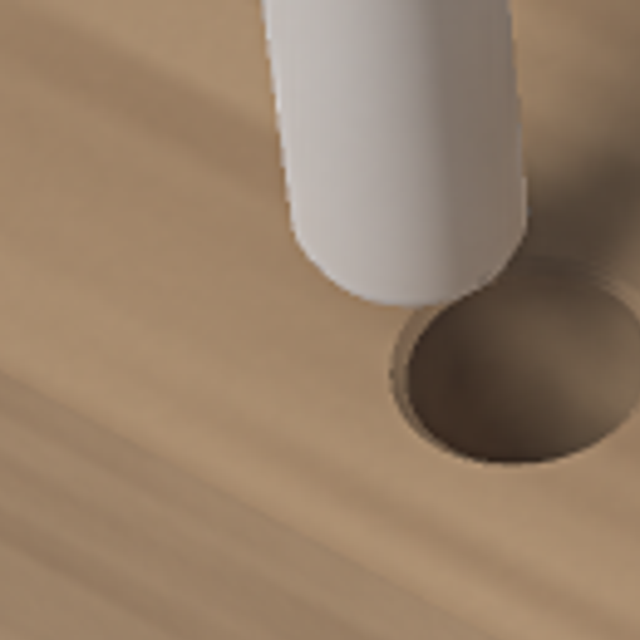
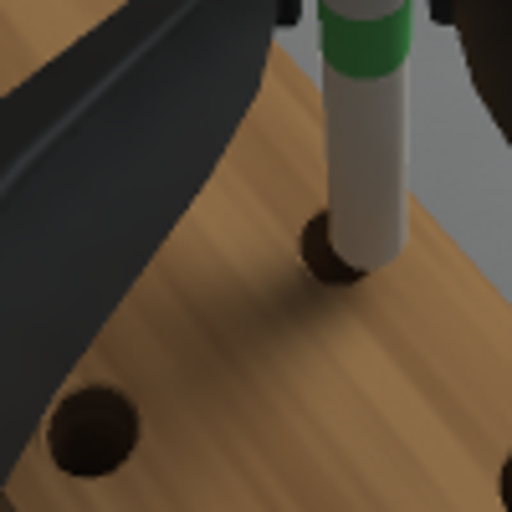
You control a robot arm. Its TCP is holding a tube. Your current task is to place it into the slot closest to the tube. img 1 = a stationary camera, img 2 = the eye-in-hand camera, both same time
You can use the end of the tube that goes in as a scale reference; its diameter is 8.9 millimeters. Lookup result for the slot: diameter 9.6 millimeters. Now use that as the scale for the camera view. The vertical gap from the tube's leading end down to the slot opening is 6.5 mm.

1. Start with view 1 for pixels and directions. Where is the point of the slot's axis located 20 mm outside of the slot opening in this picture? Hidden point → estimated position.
(424, 13)
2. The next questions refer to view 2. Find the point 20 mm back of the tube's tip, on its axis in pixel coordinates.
(367, 146)
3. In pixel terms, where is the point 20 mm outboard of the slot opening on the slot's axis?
(357, 161)
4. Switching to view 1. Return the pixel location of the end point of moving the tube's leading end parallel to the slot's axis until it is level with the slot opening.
(445, 335)
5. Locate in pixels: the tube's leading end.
(412, 227)
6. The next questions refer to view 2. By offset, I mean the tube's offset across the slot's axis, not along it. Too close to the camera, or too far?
Too close.
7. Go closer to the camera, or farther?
Farther.
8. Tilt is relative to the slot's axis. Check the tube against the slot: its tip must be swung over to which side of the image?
Left
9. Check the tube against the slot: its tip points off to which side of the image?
Right
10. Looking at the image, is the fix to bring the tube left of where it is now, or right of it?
The fix is to bring it left.
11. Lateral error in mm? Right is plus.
3 mm
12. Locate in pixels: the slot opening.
(339, 244)
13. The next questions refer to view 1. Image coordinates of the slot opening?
(526, 360)
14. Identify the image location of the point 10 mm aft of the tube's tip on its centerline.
(392, 51)
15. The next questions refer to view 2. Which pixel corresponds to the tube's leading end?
(368, 237)
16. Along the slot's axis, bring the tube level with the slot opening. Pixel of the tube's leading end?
(362, 262)
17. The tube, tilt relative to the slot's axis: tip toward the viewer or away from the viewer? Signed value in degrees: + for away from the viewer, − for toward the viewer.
0
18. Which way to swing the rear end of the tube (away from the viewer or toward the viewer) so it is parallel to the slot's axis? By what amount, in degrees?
0°
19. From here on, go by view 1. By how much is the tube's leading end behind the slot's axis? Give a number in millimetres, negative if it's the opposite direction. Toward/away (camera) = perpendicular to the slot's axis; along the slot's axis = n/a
+2
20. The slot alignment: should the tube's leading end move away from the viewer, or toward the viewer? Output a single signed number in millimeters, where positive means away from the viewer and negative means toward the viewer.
-2
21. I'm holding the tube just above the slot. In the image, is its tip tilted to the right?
No
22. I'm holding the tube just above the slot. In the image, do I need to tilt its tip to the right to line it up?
Yes
